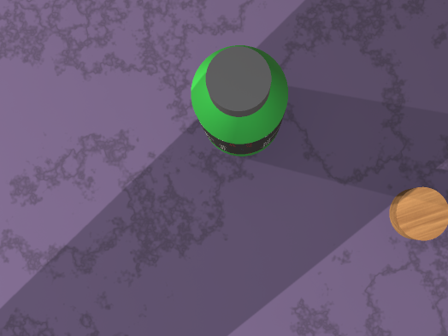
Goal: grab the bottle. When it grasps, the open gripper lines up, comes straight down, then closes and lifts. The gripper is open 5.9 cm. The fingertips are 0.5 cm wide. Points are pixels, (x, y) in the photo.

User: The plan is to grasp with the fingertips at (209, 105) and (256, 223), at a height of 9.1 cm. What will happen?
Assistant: A finger hits the bottle on the way in.
